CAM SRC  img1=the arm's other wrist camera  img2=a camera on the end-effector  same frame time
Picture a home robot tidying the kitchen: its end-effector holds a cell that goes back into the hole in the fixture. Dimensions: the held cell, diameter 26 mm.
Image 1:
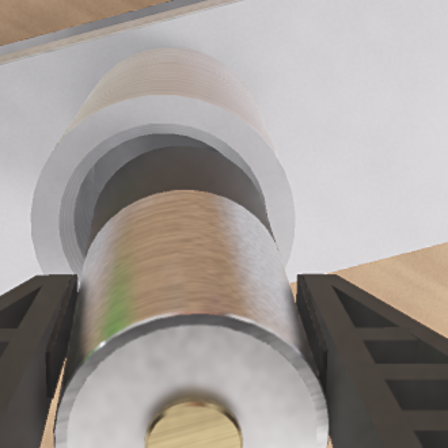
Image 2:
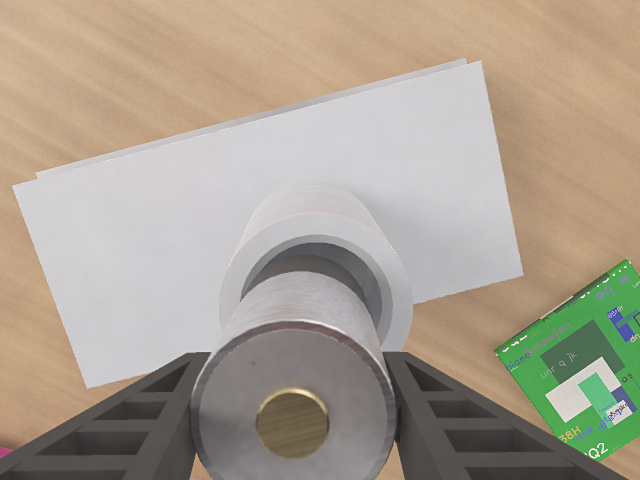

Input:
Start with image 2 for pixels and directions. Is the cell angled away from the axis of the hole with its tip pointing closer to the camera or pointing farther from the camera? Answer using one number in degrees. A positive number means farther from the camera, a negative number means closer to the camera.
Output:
4
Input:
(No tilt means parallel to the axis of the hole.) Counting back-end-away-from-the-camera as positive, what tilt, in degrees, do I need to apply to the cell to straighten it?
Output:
4 degrees
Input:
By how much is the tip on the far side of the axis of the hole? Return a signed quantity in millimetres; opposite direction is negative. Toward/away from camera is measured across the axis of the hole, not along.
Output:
0.4
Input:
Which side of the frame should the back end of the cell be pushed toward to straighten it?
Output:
Right
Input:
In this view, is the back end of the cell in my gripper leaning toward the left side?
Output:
Yes
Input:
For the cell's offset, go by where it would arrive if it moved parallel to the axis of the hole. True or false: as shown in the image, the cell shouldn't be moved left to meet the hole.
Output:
True
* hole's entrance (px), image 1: (163, 224)
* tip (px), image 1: (179, 227)
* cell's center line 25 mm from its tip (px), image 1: (185, 308)
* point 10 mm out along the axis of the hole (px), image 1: (161, 247)
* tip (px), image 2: (304, 317)
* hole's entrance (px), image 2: (316, 309)
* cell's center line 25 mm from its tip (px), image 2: (300, 356)
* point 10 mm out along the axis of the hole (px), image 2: (317, 326)
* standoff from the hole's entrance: 3.0 mm
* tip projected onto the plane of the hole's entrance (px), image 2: (304, 312)
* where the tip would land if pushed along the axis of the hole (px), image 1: (179, 221)
